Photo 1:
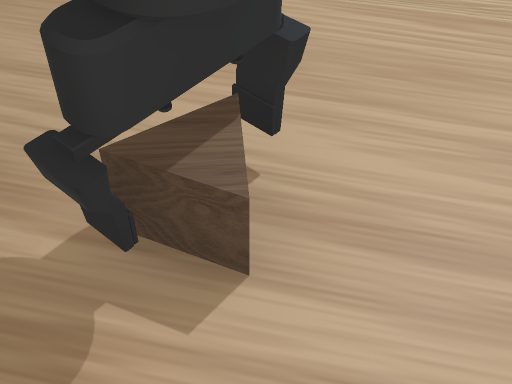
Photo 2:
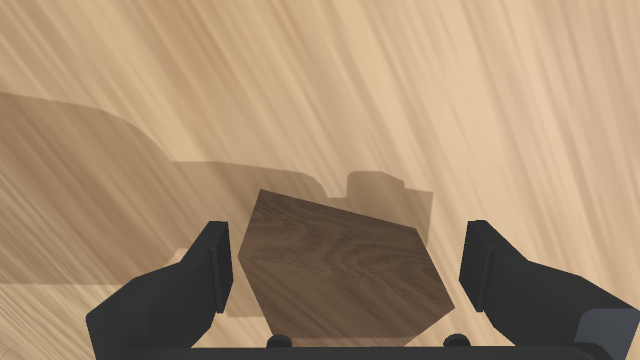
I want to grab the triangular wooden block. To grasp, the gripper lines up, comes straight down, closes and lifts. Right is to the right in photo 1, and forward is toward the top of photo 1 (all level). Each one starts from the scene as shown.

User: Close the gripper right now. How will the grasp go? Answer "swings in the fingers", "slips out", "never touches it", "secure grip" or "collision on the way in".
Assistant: secure grip

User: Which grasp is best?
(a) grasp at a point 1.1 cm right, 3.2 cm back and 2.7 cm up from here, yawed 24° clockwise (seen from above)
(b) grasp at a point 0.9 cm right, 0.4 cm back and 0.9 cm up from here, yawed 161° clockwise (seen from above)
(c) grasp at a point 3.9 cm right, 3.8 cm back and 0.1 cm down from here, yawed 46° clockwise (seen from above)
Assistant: (b)

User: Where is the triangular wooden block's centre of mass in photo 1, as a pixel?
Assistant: [198, 185]

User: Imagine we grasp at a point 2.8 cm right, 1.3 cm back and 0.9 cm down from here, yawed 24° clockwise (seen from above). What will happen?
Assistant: A finger hits the triangular wooden block on the way in.

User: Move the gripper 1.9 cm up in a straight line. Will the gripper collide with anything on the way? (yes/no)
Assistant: no

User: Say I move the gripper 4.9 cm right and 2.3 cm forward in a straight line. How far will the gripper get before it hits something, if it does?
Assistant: About 1.2 cm
